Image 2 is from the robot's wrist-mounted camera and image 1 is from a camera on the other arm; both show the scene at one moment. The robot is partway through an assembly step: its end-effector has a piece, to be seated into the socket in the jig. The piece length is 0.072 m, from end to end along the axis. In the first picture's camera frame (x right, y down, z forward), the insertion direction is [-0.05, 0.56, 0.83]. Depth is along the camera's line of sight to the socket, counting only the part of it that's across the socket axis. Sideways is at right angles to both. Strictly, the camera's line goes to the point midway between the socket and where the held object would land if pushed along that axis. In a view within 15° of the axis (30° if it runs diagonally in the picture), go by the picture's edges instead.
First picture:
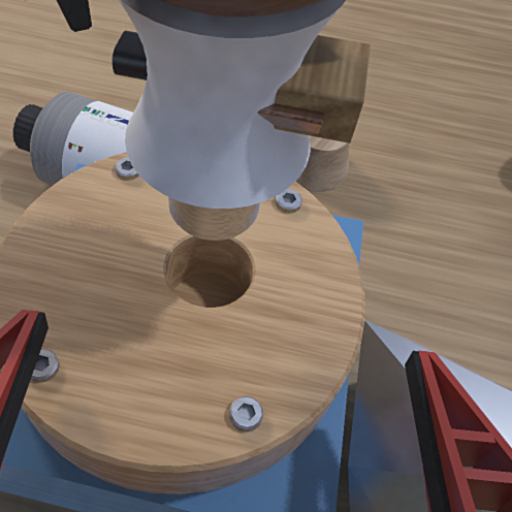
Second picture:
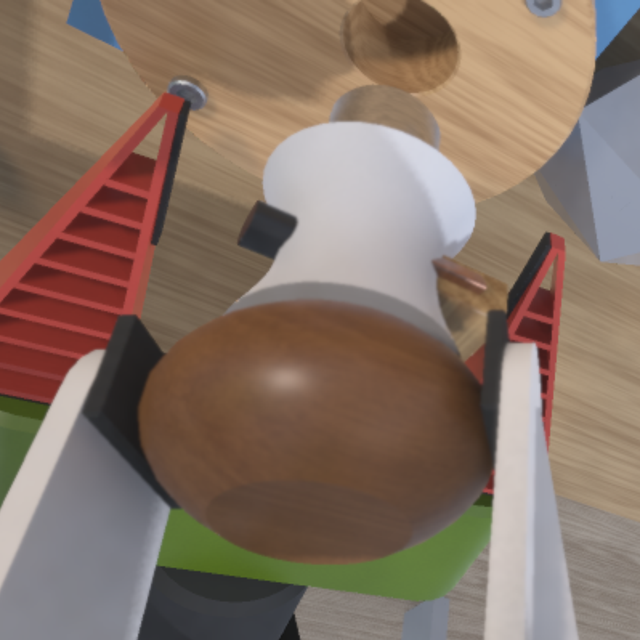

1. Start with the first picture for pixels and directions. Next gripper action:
It's lined up and straight, so push it straight in.
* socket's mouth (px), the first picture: (209, 268)
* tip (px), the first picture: (213, 206)
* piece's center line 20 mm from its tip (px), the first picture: (218, 129)
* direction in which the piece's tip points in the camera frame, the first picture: [-0.05, 0.56, 0.83]
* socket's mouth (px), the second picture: (401, 47)
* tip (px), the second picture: (386, 127)
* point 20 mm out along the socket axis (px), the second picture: (387, 119)
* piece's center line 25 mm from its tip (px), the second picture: (366, 237)
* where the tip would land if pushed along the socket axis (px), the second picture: (401, 47)
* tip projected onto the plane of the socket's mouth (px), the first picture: (209, 268)
